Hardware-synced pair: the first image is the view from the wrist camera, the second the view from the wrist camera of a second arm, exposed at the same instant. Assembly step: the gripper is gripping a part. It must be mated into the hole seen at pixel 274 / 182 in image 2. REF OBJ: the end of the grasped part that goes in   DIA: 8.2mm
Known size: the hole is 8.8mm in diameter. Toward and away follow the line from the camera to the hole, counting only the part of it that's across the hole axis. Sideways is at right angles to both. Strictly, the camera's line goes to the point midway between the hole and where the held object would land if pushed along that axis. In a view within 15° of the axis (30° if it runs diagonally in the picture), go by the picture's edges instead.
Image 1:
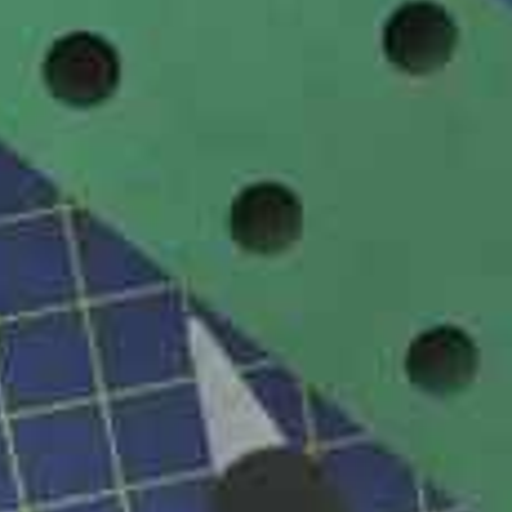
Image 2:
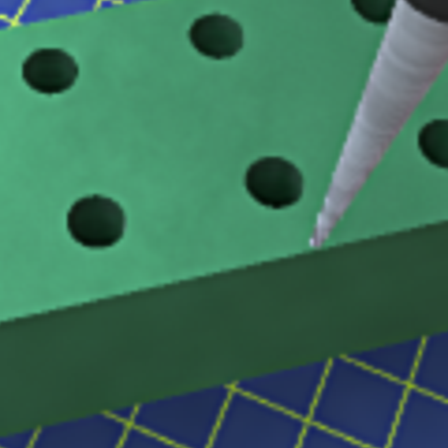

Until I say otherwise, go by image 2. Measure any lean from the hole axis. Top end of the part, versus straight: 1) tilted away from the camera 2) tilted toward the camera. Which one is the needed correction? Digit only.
2
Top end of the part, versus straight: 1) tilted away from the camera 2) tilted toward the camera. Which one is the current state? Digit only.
1
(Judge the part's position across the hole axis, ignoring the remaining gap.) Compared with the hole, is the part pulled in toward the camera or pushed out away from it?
Pulled in
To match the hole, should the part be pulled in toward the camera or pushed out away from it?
Pushed out
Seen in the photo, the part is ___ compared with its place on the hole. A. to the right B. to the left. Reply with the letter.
A
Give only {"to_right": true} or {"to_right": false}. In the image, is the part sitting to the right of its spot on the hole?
{"to_right": true}
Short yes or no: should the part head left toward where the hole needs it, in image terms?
Yes
